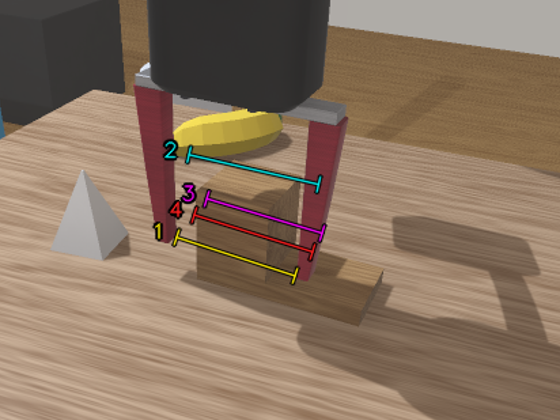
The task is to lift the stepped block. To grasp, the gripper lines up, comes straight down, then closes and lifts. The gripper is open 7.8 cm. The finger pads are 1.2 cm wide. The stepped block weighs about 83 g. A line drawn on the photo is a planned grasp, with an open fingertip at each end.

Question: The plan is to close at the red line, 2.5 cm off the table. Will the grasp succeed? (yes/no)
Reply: yes
